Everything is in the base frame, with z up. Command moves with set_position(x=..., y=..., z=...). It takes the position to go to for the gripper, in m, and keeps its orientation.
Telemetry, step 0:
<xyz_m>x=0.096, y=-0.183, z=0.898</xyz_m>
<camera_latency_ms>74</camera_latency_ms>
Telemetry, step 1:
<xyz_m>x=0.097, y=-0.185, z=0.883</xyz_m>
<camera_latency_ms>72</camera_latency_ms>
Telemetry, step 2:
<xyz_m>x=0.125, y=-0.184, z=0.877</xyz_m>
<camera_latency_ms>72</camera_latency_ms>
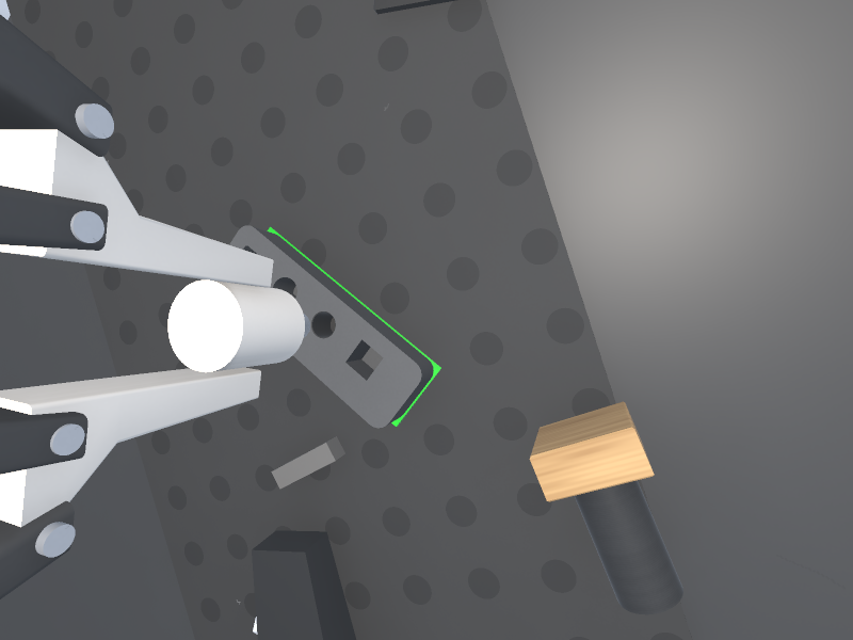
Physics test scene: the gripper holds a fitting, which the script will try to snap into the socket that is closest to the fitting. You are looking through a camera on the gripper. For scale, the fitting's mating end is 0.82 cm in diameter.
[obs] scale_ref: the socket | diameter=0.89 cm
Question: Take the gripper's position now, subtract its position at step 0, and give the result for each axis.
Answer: x=0.029, y=-0.001, z=-0.021
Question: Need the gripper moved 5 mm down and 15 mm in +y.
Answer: set_position(x=0.125, y=-0.169, z=0.872)
